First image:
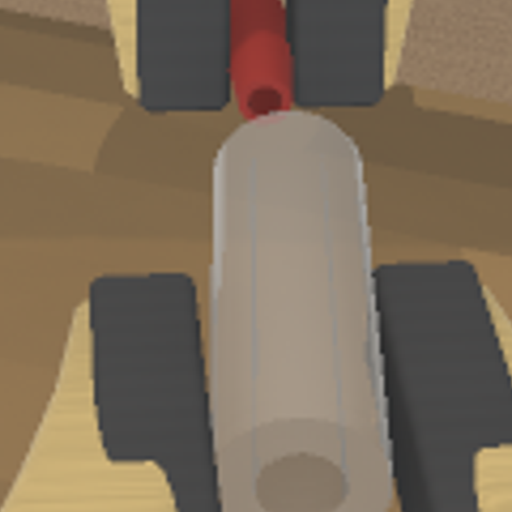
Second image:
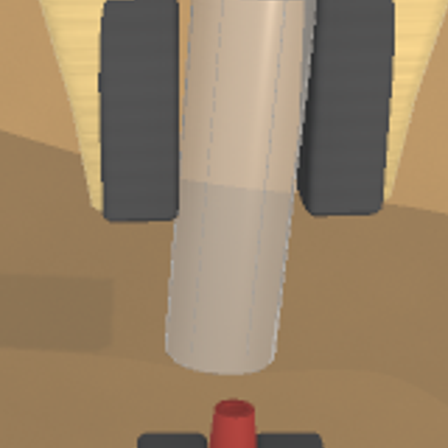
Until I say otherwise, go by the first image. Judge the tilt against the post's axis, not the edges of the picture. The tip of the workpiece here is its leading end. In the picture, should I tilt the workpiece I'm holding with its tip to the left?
Yes
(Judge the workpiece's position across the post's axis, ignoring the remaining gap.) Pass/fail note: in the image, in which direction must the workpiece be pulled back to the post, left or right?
Left
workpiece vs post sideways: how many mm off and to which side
0.9 mm, right
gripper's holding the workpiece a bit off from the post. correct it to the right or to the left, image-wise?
to the left
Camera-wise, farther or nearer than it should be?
Farther
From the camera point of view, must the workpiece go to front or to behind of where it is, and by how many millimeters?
To front, 3.5 mm
